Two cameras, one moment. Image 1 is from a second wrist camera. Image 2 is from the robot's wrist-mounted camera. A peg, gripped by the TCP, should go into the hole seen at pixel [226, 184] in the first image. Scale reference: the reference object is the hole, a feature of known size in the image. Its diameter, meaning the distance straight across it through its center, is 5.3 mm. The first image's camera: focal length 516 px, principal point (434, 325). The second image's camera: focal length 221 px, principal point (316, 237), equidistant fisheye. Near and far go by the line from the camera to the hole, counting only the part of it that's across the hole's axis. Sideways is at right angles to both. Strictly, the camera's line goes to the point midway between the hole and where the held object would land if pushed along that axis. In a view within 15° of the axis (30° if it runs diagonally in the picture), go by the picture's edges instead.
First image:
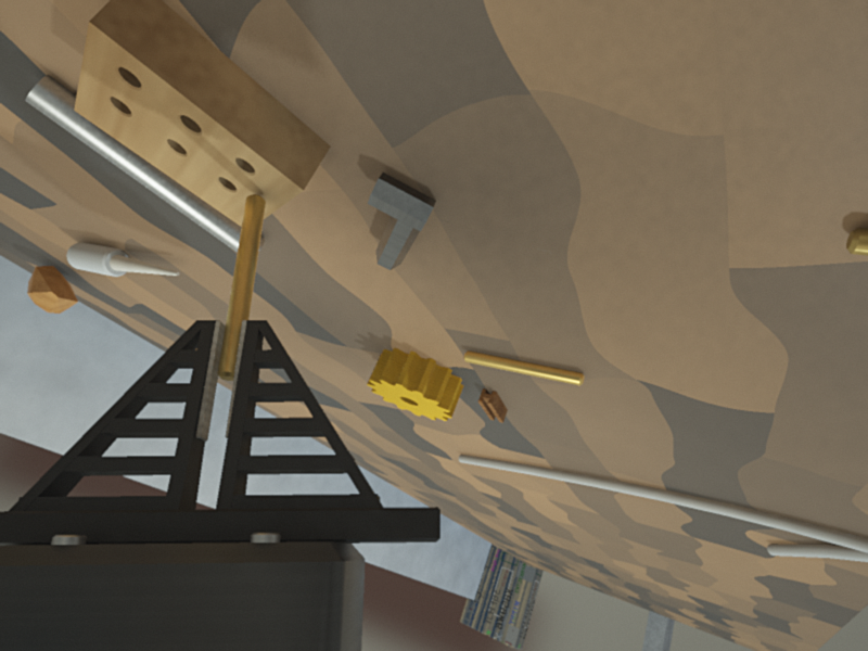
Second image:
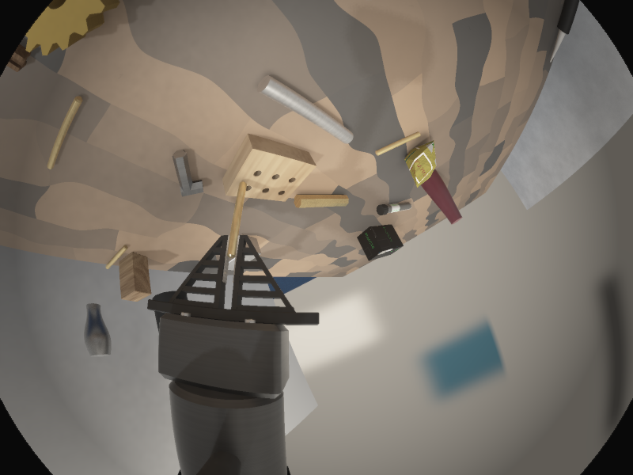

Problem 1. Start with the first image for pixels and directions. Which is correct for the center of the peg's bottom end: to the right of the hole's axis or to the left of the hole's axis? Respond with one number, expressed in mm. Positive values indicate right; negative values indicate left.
8
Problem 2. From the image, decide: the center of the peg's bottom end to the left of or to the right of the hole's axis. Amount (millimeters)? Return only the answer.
8 mm right
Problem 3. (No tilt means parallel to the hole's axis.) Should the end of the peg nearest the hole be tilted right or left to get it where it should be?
right
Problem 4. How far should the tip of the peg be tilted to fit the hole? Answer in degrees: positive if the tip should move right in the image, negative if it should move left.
+18.1°
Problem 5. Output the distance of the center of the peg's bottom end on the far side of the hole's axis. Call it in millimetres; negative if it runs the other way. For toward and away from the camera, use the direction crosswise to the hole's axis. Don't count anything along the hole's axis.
-8
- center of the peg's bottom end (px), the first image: (256, 198)
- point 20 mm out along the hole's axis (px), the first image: (187, 241)
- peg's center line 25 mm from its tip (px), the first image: (243, 280)
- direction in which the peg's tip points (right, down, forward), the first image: [-0.01, -0.92, 0.40]
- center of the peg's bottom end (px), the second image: (243, 183)
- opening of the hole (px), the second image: (257, 173)
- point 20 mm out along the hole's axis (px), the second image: (265, 197)
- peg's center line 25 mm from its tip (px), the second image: (237, 216)
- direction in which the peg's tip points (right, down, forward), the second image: [-0.01, -0.92, 0.40]
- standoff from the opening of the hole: 2 mm
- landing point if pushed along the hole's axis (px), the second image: (242, 180)
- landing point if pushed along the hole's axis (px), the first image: (259, 193)
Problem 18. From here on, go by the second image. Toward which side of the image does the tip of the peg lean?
Right
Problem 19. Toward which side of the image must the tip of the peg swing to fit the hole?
Left
